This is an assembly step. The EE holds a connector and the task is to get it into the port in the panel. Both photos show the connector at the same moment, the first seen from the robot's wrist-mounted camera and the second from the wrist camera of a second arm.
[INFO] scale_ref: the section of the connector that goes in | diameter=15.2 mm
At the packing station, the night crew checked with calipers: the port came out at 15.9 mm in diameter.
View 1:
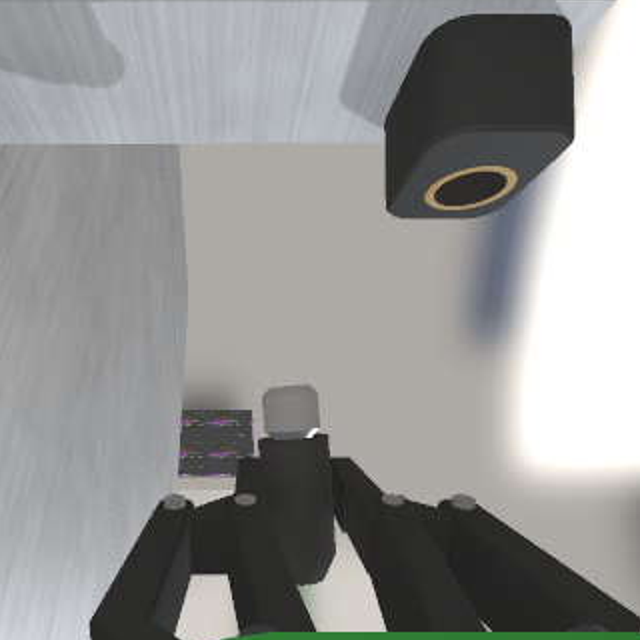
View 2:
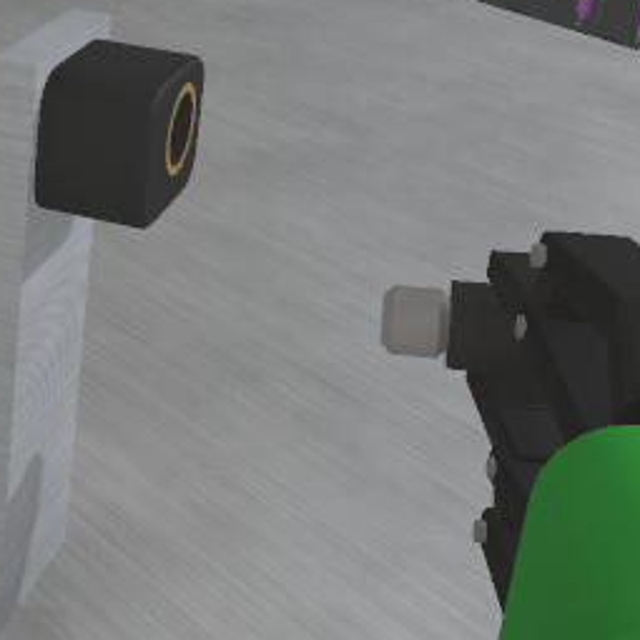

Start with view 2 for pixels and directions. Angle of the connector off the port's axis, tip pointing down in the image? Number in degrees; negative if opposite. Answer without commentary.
8

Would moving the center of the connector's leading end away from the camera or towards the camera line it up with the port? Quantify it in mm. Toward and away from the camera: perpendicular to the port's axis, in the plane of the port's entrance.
32.4 mm towards

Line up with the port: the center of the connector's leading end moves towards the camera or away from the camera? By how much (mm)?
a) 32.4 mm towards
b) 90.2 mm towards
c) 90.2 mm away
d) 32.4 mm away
a

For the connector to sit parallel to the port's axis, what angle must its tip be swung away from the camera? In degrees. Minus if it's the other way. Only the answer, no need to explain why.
5

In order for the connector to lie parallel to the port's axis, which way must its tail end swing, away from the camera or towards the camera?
Towards
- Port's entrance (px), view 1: [469, 189]
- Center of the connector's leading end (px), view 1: [289, 385]
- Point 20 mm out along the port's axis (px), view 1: [471, 272]
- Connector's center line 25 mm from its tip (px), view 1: [295, 477]
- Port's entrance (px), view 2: [181, 129]
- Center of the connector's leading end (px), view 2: [381, 318]
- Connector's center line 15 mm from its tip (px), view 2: [453, 324]
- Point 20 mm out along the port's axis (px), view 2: [275, 147]
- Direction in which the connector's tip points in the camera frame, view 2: [-0.96, -0.07, 0.26]
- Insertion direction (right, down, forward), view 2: [-0.92, -0.20, 0.35]
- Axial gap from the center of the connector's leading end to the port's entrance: 44.3 mm
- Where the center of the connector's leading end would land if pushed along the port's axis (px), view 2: [185, 274]
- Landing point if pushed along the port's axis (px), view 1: [287, 225]

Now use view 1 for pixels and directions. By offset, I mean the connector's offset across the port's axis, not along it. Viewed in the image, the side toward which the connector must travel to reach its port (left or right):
Right

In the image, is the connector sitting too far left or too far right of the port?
Left

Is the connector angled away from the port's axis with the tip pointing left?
Yes
